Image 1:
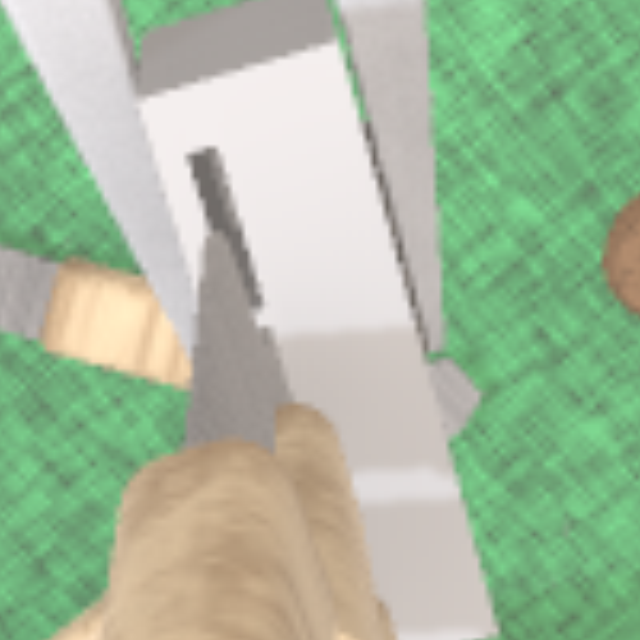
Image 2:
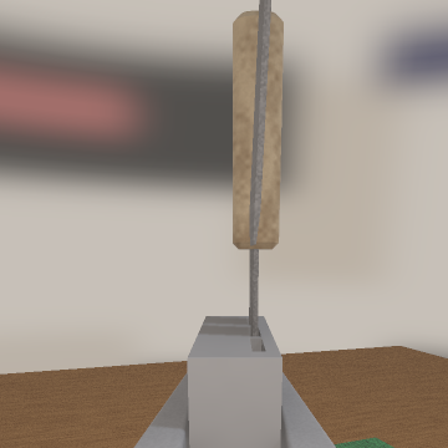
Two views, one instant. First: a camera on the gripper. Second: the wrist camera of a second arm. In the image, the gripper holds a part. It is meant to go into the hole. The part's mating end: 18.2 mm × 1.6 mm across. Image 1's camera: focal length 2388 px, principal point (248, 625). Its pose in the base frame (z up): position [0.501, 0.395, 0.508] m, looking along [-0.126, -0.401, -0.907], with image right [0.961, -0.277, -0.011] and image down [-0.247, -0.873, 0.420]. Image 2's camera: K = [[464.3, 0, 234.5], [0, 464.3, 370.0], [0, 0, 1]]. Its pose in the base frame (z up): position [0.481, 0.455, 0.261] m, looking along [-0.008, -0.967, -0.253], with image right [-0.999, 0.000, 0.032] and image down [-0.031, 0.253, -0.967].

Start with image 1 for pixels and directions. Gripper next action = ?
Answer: Tilt the part's back end 2° right, pivoting on its tip. Turn it 2° clockwise, as seen from its back end. Move the part 1.3 mm left and 1.3 mm away from the camera. Then guide it straight in.
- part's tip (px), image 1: (241, 288)
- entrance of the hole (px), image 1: (226, 232)
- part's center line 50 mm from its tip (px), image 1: (232, 470)
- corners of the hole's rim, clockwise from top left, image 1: (186, 154), (217, 145), (265, 307), (235, 316)
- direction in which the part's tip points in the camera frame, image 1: [0.01, -0.45, 0.90]
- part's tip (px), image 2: (253, 244)
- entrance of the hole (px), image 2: (257, 344)
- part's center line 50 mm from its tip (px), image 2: (263, 36)
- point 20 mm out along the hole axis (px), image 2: (258, 273)
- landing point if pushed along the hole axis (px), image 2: (252, 345)
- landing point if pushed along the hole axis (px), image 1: (236, 220)

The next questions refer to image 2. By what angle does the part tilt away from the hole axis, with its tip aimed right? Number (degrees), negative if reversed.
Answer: -2

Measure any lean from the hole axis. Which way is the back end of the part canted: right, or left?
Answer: It's canted right.
